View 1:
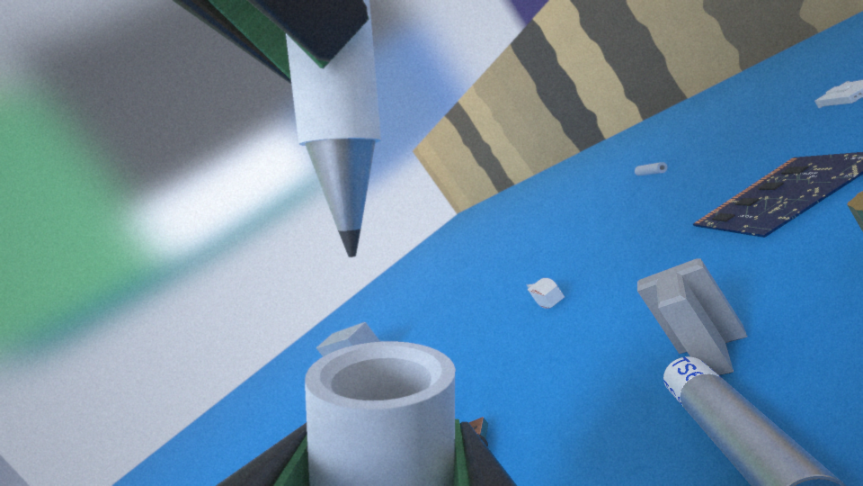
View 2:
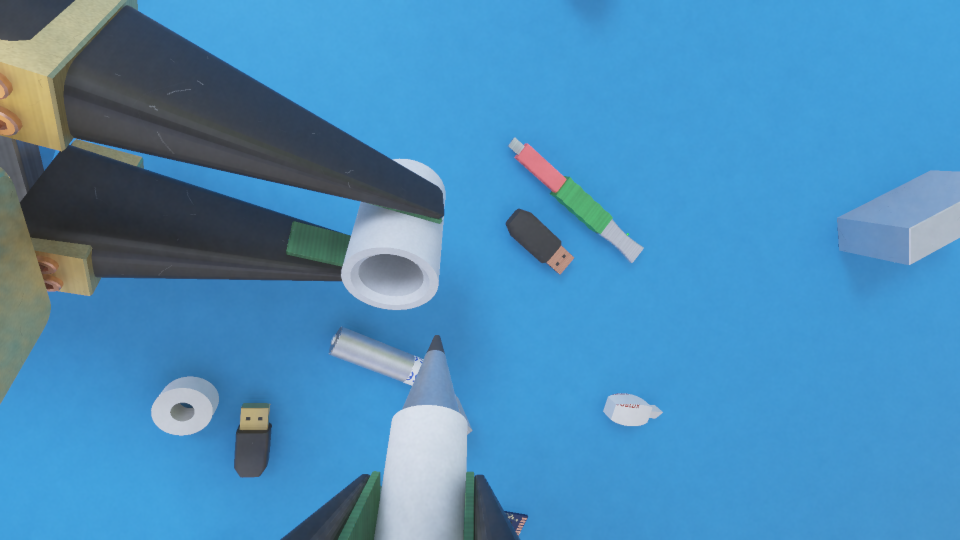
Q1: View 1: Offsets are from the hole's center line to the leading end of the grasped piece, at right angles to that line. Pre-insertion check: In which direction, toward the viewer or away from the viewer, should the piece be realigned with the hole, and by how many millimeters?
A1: Toward the viewer, 14.3 mm
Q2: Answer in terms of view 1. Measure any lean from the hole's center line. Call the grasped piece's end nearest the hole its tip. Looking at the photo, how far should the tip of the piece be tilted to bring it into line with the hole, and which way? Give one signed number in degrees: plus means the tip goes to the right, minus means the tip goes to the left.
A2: -4°
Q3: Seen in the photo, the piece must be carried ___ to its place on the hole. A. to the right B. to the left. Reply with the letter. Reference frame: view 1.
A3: A
